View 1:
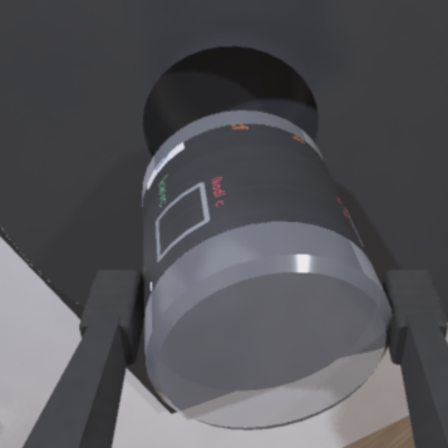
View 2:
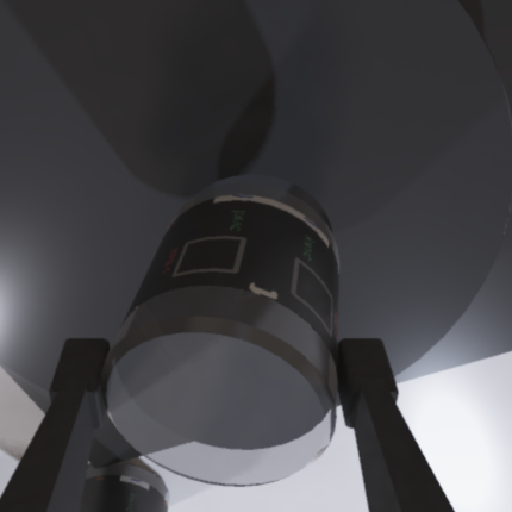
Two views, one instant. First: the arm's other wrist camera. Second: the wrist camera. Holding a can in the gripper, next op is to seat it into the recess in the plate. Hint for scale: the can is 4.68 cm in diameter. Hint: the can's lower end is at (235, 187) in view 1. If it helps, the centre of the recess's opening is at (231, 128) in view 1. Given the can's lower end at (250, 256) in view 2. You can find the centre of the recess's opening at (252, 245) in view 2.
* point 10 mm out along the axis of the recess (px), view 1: (231, 147)
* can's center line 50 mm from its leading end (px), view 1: (270, 339)
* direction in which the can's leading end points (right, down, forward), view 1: [-0.17, -0.53, 0.83]
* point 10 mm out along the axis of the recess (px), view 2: (252, 265)
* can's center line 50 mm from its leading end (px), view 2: (217, 398)
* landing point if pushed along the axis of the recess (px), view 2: (251, 223)
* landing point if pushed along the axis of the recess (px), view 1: (234, 151)

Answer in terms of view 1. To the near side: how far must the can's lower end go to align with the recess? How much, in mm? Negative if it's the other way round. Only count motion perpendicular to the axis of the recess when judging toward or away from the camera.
+7.7

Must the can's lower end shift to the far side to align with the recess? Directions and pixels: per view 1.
no

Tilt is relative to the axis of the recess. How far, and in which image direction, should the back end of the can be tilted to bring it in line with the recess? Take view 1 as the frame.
7° to the left

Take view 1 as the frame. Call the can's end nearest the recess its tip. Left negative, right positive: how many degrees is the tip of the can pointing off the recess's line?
-7°

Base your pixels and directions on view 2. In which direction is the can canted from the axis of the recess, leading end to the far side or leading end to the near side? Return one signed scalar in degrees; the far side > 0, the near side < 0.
0

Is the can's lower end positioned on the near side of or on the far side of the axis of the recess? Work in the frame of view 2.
near side
